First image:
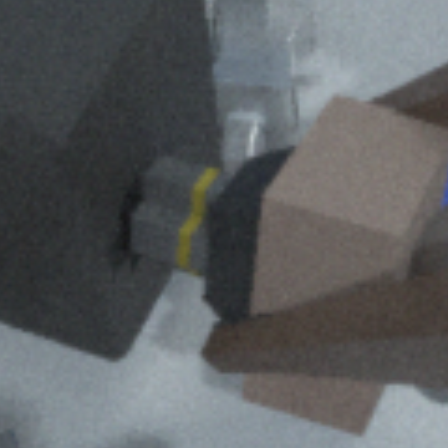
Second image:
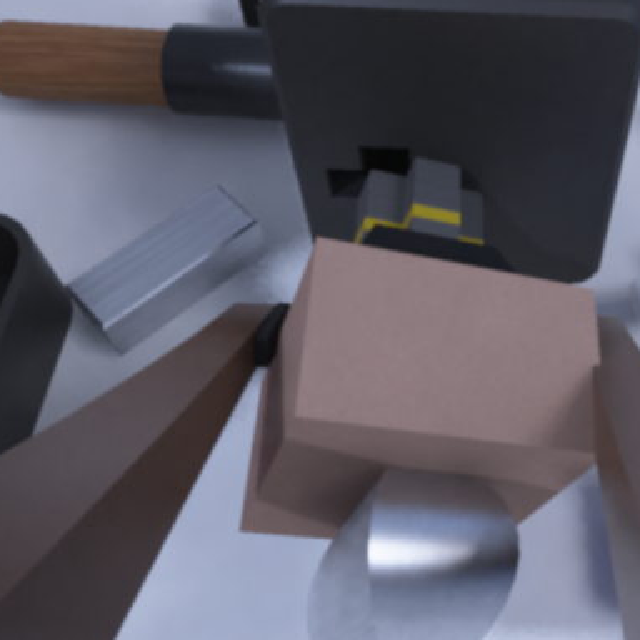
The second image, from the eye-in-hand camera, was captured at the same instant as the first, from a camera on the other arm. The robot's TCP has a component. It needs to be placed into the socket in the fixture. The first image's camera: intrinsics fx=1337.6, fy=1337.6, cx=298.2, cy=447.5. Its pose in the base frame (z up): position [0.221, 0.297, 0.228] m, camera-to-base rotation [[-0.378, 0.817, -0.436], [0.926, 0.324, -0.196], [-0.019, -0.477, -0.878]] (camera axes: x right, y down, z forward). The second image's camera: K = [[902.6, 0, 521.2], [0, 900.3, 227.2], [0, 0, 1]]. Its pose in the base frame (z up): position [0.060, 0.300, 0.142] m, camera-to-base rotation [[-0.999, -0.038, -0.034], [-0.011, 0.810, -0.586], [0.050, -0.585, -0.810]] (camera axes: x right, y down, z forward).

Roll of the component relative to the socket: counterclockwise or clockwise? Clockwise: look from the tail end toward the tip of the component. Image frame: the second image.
clockwise

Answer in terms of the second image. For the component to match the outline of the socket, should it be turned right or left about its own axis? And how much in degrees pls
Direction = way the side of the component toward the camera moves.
left, 19°

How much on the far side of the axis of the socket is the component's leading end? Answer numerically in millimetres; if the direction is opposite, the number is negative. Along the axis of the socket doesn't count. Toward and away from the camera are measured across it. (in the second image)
0

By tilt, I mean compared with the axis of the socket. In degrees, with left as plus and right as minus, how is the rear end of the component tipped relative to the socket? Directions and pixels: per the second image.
-2°

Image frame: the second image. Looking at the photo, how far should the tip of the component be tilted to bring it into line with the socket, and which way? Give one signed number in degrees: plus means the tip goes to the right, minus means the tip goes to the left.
2°

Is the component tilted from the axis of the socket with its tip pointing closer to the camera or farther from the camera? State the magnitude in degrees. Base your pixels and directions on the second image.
closer, 1°

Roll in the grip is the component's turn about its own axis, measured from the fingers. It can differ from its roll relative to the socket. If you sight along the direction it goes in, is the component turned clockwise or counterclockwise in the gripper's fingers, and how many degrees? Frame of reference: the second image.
Clockwise, 19 degrees

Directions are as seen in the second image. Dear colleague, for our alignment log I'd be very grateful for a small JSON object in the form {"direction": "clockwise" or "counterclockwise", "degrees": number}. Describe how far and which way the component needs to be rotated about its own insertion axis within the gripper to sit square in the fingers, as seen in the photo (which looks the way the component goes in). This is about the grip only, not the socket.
{"direction": "counterclockwise", "degrees": 19}
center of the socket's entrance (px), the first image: x=134, y=225
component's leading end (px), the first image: x=150, y=207
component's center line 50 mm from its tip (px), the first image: x=382, y=275
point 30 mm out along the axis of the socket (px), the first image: x=271, y=269
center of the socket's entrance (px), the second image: x=388, y=186
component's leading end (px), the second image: x=420, y=193
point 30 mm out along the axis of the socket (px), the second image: x=370, y=331
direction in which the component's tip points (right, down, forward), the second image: [-0.03, -0.82, 0.57]
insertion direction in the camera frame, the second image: [0.01, -0.81, 0.59]
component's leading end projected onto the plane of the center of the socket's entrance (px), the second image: x=421, y=191
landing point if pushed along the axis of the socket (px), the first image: x=147, y=206
